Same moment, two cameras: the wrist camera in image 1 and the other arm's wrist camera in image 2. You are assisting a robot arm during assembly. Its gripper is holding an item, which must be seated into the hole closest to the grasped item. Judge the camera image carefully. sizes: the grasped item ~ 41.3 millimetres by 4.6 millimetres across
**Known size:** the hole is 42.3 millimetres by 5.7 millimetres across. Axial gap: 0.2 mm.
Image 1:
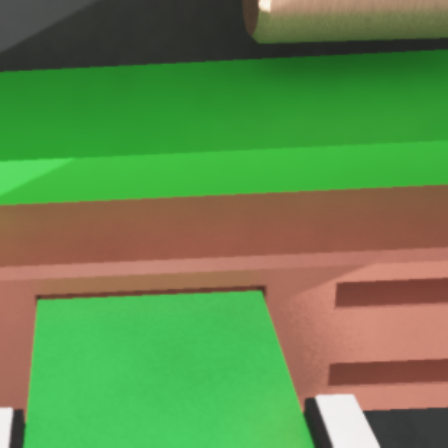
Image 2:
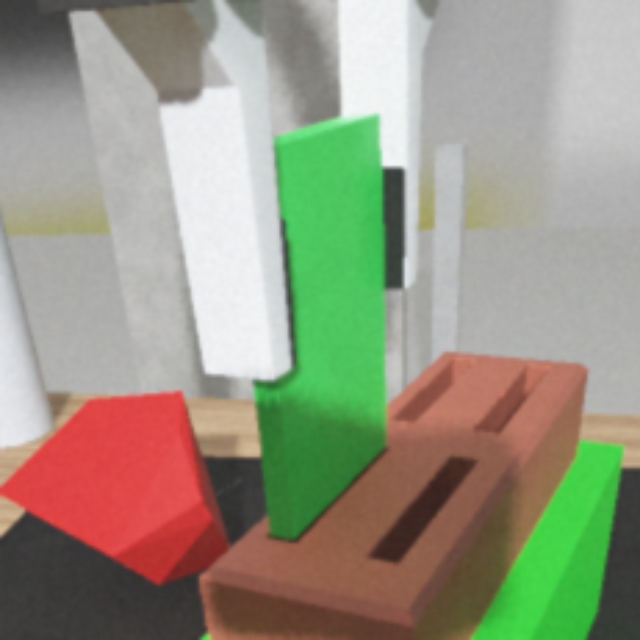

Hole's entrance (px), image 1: (151, 304)
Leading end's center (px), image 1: (149, 305)
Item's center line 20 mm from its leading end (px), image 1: (158, 381)
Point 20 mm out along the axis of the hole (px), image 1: (160, 380)
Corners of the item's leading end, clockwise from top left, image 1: (37, 299), (261, 290), (260, 310), (39, 319)
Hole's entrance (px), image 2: (333, 487)
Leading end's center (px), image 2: (333, 487)
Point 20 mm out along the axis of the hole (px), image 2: (328, 383)
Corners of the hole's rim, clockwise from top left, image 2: (266, 536), (365, 442), (390, 445), (295, 542)
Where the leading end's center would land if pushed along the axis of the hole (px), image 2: (333, 488)
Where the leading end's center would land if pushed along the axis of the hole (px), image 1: (149, 304)
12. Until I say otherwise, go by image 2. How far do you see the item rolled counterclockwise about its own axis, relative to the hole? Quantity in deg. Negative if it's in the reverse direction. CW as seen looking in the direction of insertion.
0.0
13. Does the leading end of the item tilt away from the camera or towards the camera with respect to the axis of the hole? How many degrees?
0.0°
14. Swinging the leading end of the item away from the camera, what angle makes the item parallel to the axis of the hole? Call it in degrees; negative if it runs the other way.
0.0
